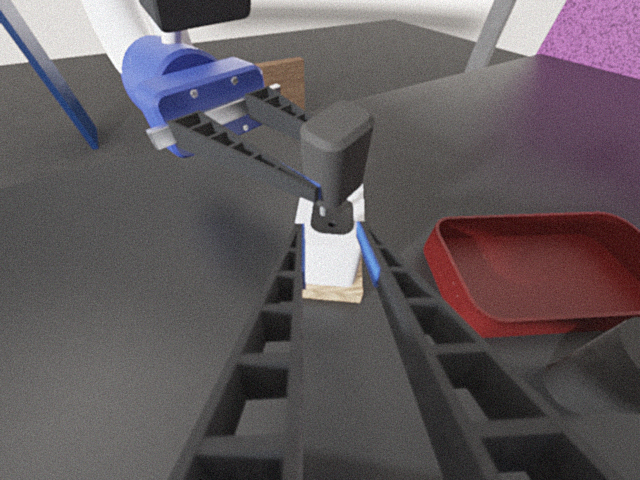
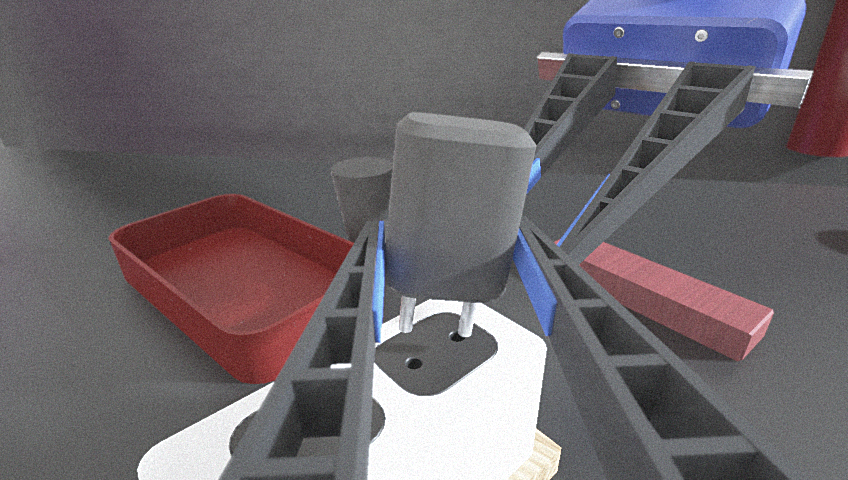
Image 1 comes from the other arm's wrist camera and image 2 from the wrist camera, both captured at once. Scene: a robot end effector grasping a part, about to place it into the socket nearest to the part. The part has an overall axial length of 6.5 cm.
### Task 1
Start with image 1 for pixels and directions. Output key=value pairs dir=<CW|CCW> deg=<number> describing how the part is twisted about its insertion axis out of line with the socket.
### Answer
dir=CW deg=38

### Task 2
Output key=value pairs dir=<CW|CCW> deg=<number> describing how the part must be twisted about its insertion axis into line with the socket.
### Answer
dir=CCW deg=38

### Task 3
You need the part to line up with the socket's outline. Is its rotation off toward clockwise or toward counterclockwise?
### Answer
It's off toward clockwise.

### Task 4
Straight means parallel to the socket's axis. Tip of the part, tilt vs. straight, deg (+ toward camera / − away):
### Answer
-10°

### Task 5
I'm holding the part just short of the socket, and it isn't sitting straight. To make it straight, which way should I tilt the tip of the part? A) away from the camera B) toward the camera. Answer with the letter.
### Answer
B

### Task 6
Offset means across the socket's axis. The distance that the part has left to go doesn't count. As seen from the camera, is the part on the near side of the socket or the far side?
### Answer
far
